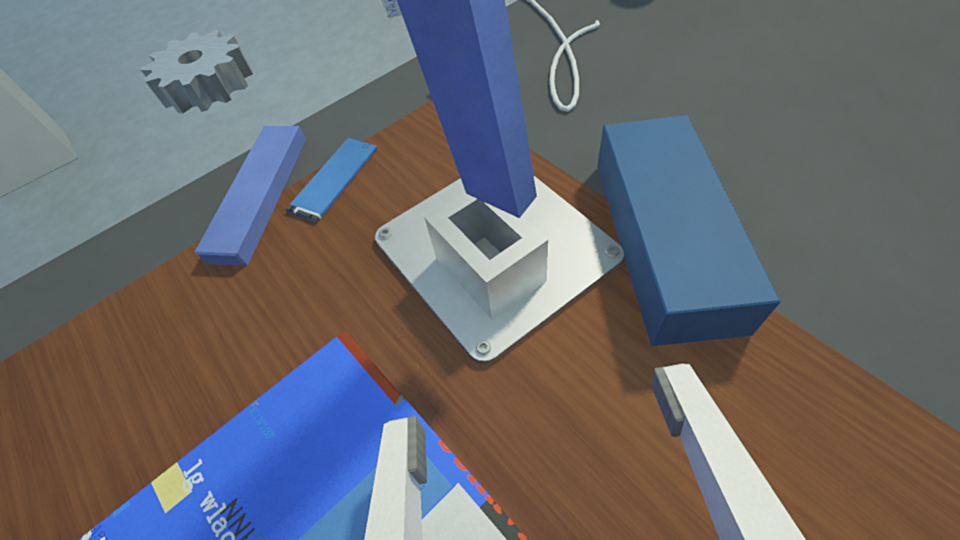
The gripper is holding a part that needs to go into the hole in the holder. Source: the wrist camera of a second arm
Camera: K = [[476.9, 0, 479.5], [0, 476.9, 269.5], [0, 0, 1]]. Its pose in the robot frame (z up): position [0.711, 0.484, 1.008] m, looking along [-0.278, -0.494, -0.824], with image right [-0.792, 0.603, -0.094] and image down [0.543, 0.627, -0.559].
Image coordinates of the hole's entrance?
(484, 227)

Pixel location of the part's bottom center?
(501, 196)

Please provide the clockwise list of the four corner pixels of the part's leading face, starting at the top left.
(484, 178), (533, 199), (519, 217), (470, 194)

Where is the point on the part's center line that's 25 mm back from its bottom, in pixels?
(485, 137)

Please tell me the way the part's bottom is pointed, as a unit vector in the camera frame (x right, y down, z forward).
[0.21, 0.51, 0.84]

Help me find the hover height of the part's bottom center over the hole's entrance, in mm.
27.9

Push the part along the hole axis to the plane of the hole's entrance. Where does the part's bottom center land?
(505, 250)

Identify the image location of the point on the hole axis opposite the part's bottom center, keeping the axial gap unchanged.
(476, 173)

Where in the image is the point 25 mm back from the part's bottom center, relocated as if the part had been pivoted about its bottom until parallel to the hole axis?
(496, 132)

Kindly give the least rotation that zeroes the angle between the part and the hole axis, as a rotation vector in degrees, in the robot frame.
[-2, -7, 0]

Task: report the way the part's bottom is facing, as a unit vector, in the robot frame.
[-0.12, 0.03, -0.99]

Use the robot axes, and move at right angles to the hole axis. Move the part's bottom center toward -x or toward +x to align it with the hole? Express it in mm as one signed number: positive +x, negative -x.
-0.5

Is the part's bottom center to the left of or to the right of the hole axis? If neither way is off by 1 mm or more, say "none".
right

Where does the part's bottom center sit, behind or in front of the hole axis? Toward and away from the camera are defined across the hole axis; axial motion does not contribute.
in front

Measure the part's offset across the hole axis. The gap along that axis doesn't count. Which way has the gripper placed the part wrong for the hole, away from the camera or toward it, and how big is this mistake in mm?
Toward the camera, 11.5 mm.

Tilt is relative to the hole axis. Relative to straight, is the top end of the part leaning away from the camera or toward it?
It leans 2 degrees toward the camera.

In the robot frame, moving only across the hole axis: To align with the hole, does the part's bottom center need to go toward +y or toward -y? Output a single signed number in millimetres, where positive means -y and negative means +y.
13.5

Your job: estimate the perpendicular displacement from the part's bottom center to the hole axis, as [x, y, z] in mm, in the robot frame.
[-0.5, -13.5, 0.0]

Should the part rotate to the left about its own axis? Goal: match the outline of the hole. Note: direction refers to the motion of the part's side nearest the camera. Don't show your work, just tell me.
yes

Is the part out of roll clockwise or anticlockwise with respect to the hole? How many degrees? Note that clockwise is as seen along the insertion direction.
15 degrees anticlockwise
